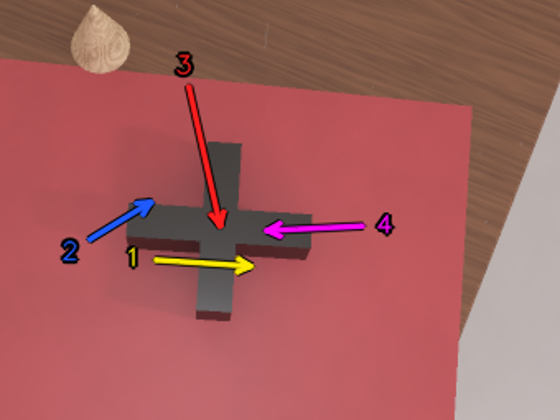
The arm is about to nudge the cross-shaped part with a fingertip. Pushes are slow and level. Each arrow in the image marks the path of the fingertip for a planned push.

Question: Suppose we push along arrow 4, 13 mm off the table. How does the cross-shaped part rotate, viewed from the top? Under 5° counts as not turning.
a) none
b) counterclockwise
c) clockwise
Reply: a
